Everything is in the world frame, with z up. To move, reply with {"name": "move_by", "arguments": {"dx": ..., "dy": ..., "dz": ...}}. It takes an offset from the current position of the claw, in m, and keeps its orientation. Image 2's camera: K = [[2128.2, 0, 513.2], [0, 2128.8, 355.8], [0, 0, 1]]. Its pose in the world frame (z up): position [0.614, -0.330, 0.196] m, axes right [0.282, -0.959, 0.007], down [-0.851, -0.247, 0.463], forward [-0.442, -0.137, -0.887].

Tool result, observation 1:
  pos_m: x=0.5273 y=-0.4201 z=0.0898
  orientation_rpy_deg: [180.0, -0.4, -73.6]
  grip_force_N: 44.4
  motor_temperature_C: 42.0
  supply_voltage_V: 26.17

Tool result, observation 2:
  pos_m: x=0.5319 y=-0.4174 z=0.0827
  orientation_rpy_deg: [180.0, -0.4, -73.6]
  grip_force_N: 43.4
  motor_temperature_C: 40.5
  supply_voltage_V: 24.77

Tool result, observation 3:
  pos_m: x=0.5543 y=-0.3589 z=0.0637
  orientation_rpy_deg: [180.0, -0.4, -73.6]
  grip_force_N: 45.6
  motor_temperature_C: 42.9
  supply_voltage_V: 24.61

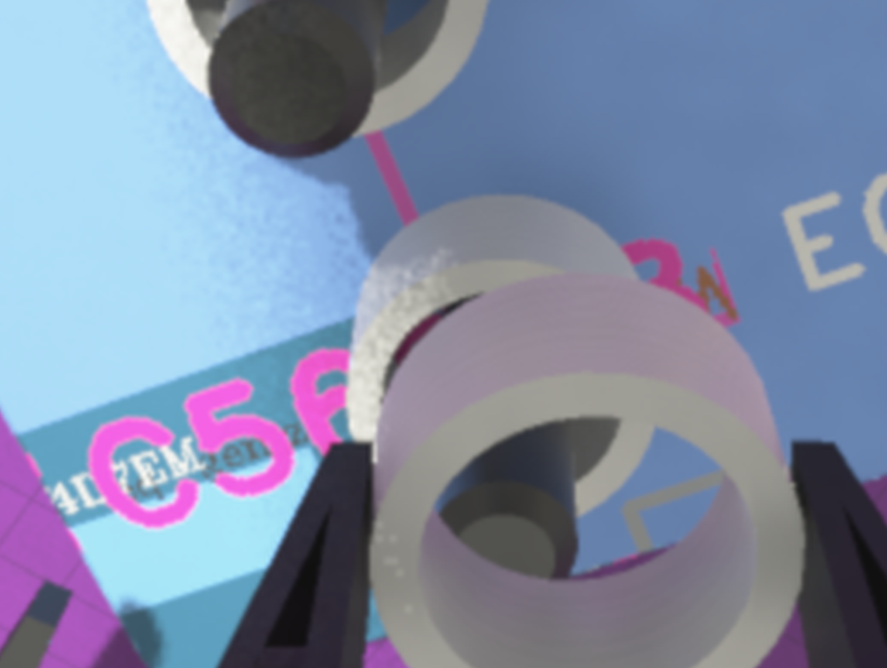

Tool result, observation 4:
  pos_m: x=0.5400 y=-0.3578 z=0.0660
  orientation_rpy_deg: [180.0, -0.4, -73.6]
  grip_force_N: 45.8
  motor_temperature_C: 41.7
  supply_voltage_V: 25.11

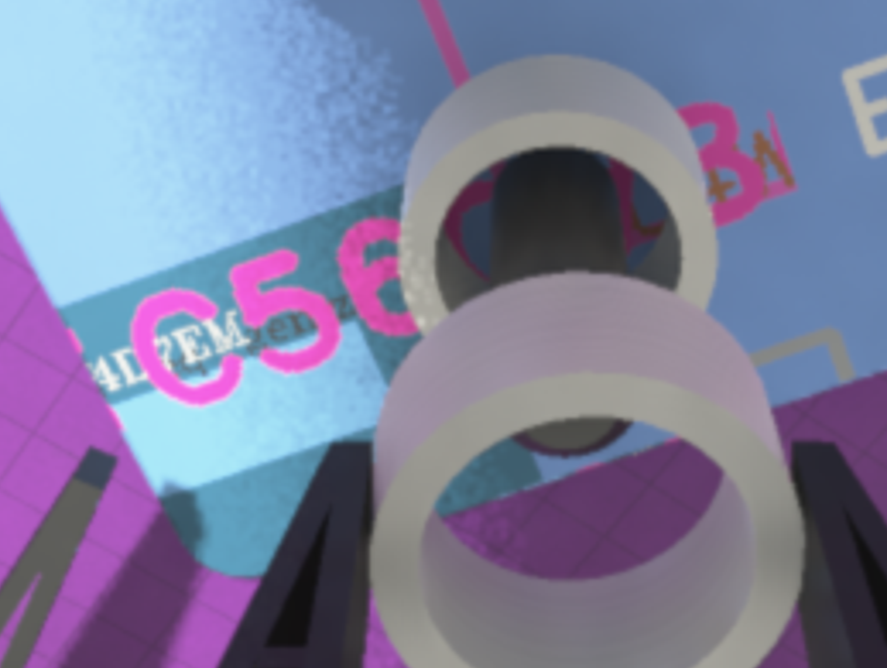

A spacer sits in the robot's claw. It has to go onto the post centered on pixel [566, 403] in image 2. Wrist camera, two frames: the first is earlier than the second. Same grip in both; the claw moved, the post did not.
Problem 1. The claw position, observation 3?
x=0.5543 y=-0.3589 z=0.0637
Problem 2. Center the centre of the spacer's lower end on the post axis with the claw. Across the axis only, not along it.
{"name": "move_by", "arguments": {"dx": -0.0039, "dy": -0.0011, "dz": 0.0000}}
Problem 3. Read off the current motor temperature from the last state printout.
41.7 C
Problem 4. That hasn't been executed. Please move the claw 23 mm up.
{"name": "move_by", "arguments": {"dx": 0.0000, "dy": 0.0000, "dz": 0.0230}}
